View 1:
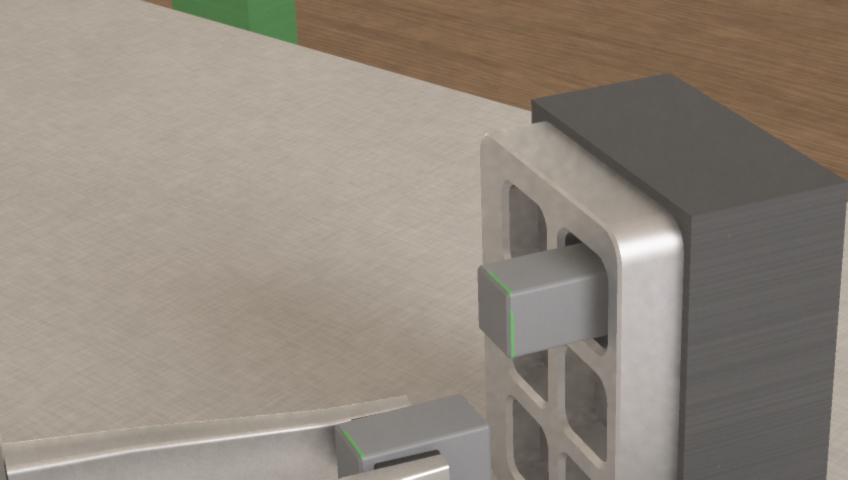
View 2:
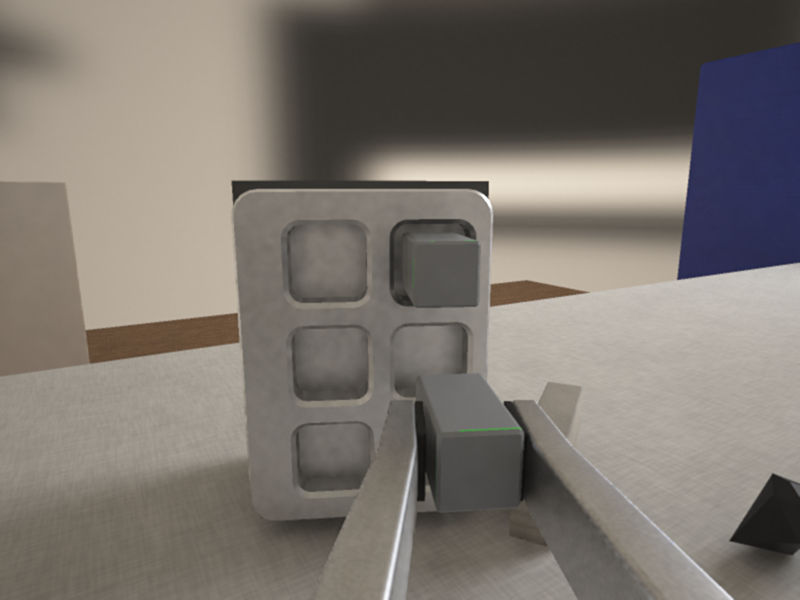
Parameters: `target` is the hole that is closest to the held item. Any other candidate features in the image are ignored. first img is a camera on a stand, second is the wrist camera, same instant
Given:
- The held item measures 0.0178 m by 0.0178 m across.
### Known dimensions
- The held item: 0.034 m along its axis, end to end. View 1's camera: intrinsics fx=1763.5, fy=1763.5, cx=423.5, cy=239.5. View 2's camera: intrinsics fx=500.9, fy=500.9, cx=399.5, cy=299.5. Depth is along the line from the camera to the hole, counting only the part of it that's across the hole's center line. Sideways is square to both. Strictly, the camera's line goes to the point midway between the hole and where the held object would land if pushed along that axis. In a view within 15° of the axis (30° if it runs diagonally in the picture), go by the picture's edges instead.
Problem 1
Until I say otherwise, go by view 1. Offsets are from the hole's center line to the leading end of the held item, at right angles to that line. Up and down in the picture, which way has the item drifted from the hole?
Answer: Down
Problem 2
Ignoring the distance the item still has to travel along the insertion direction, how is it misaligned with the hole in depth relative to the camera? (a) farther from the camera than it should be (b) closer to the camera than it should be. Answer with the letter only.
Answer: a
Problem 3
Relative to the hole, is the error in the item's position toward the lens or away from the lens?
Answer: Away from the lens
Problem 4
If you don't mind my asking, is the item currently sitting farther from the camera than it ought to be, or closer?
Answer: farther
